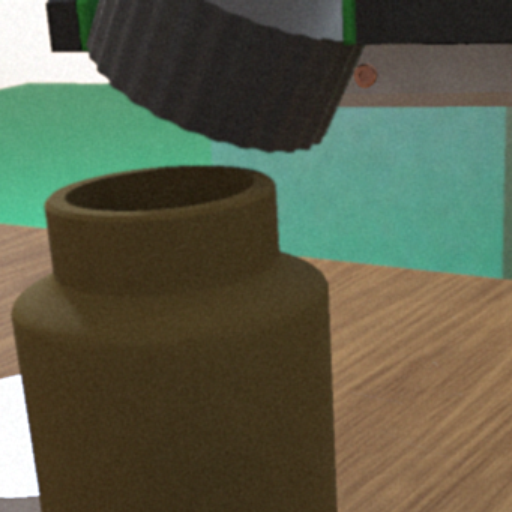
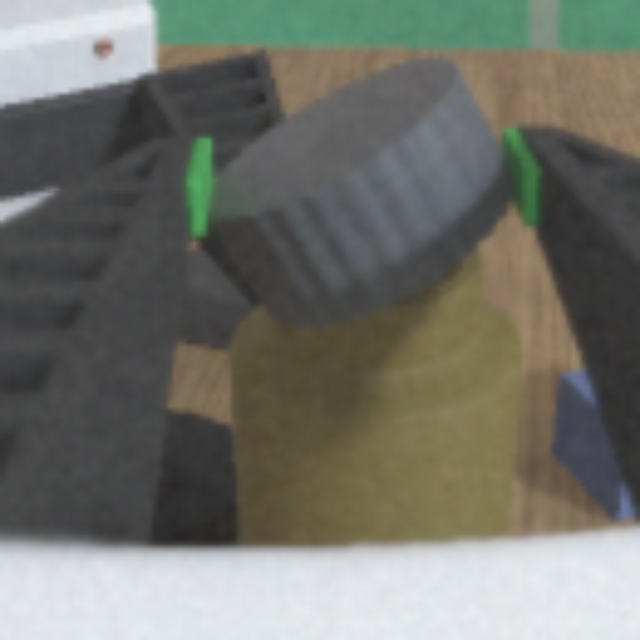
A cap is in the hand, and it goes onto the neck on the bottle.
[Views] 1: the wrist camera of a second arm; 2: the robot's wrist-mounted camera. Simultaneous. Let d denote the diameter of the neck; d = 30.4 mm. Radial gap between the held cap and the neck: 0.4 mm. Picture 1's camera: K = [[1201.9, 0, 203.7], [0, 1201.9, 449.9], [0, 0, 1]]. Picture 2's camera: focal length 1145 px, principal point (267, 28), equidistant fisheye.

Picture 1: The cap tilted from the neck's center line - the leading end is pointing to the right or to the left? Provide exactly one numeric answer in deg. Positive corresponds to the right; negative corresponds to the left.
-23
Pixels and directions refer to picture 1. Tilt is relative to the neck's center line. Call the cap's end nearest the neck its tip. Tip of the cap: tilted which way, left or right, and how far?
23° to the left
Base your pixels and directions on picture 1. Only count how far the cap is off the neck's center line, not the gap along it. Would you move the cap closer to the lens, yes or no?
Yes
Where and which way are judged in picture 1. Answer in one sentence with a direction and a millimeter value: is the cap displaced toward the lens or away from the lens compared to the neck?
It is displaced 15 mm away from the lens.
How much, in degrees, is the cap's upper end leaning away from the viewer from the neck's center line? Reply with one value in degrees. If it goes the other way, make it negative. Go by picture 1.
-16
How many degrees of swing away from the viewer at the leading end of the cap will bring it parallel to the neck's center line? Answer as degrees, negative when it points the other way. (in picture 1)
-16
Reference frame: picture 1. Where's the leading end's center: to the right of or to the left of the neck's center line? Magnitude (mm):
8 mm right
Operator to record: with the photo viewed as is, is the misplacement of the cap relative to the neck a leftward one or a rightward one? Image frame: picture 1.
Rightward
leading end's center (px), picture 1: (208, 85)
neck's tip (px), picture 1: (159, 188)
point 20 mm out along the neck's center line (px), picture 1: (144, 27)
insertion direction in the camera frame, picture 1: [0.08, 0.91, 0.41]
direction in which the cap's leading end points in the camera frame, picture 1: [-0.33, 0.73, 0.59]
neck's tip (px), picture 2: (376, 256)
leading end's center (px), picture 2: (389, 239)
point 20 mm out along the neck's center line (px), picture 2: (376, 122)
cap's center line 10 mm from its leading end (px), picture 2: (351, 174)
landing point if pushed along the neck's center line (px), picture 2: (388, 313)
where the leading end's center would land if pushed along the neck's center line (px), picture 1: (214, 161)
